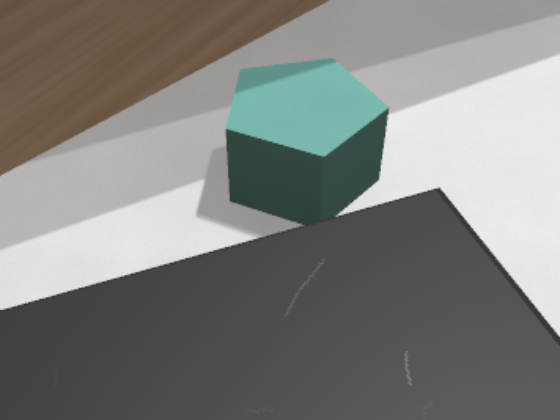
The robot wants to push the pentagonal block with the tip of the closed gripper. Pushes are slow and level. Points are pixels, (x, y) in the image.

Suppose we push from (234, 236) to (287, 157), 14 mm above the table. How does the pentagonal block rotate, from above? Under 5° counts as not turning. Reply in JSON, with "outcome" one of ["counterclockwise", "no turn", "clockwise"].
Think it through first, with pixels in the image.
In the image, it goes mostly up.
The center of mass is at (300, 139). Projected to the push's height, it's at (301, 133).
The push's line passes through the center of mass.
Pushing up, through the center of mass, slides it with almost no turn.
Answer: {"outcome": "no turn"}
